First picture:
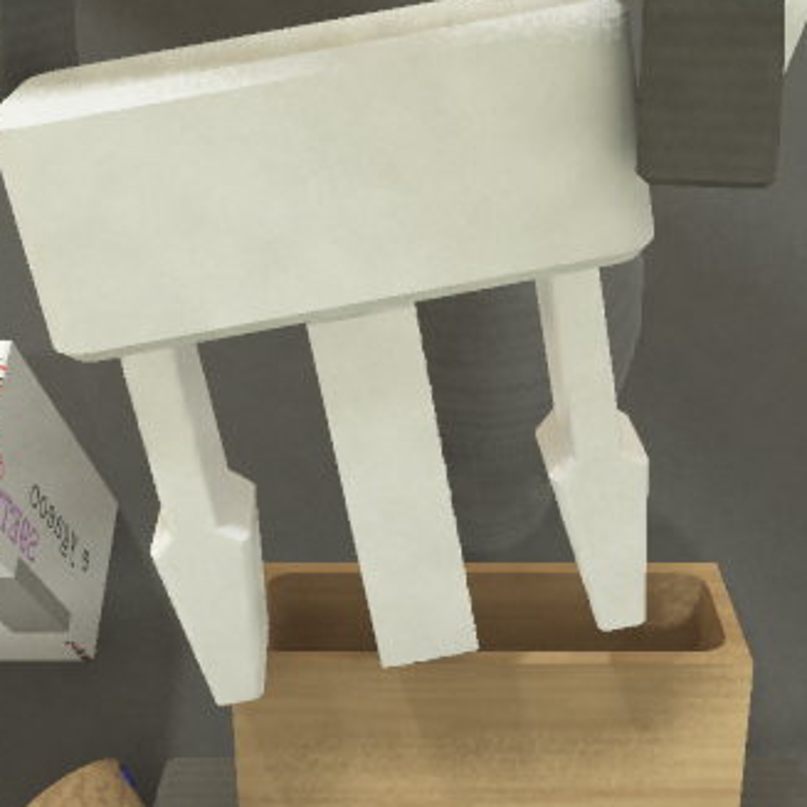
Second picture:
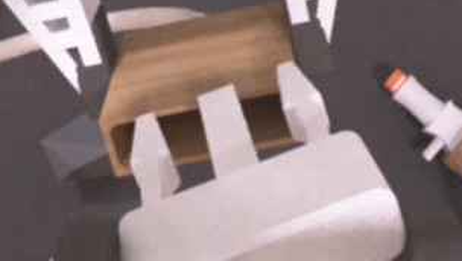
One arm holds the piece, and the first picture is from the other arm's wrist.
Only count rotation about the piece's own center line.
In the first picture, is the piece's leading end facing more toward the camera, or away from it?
away

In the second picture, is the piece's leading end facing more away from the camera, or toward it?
away

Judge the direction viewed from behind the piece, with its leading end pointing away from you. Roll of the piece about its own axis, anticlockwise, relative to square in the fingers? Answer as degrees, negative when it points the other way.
17
